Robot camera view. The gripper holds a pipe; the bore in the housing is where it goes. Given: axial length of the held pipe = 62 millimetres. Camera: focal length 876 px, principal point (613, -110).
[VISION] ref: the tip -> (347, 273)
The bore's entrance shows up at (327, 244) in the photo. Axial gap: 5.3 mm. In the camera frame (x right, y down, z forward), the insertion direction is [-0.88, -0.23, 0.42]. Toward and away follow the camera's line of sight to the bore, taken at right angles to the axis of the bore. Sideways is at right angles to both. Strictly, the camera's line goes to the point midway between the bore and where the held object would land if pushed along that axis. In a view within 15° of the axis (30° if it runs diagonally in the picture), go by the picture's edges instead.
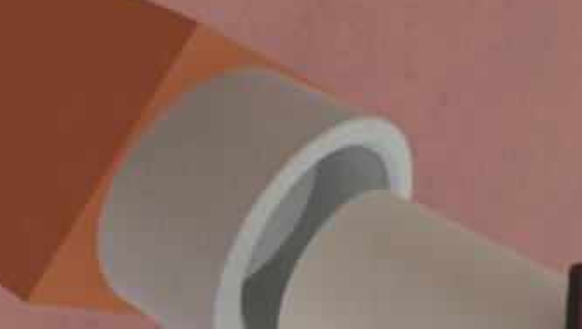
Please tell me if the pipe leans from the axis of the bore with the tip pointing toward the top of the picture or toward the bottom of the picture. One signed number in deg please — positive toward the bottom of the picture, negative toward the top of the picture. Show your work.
Tip at (347, 273)
10 mm back along its center line: (403, 305)
If it were straight, that would be at (403, 305)
The difference has a component of 0.4 px toward the bottom of the picture
At about 8.58 px/mm, that's 0.4 / 8.58 = 0.0 mm
Its rear end leans asin(0.0 / 10) = 0° that way
Answer: 0
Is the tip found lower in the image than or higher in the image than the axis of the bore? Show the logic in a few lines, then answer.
Tip at (347, 273), bore at (327, 244)
Gap along the axis ≈ 5.3 mm
Pushed straight in, it lands at (318, 258)
Its miss has a component of 16.3 px toward the bottom of the picture
Scale that way ≈ 8.06 px/mm
Offset = 16.3 / 8.06 = 2.0 mm
Answer: lower
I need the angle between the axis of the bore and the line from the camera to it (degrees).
57
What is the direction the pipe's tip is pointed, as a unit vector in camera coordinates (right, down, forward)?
[-0.87, -0.23, 0.43]
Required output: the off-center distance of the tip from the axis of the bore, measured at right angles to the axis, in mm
2.0
